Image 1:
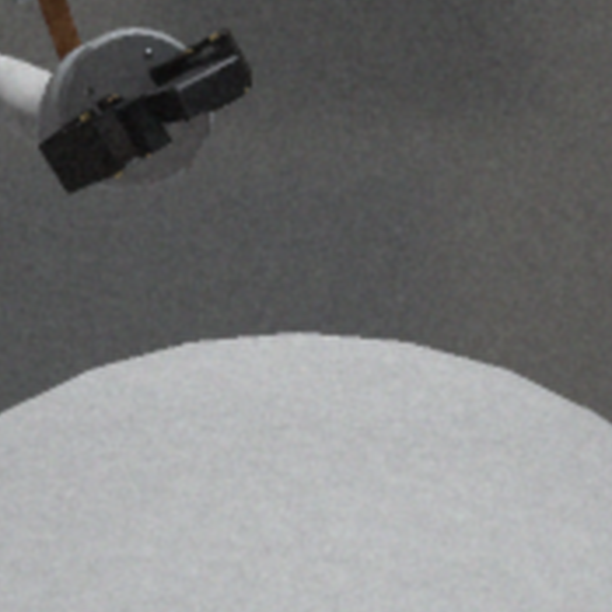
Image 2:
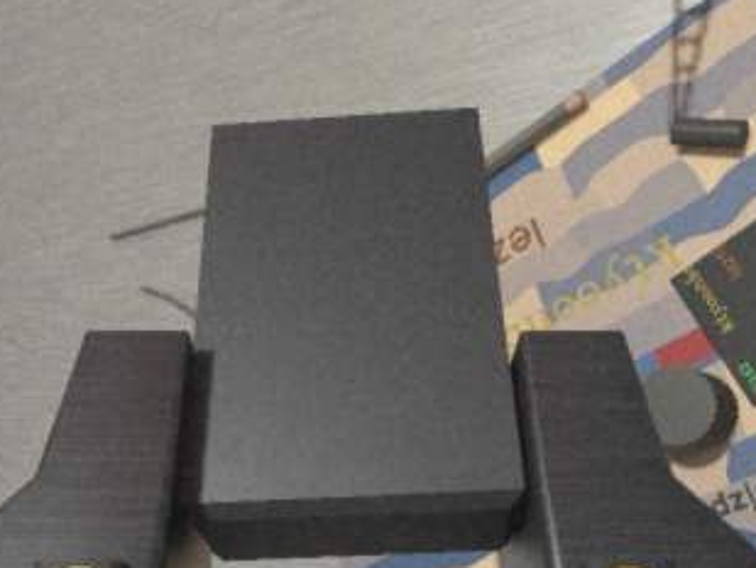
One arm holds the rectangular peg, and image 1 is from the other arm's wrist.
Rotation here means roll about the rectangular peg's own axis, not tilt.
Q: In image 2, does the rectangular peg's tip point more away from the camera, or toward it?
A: Away
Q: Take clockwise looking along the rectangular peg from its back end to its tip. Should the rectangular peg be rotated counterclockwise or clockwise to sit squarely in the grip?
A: Clockwise
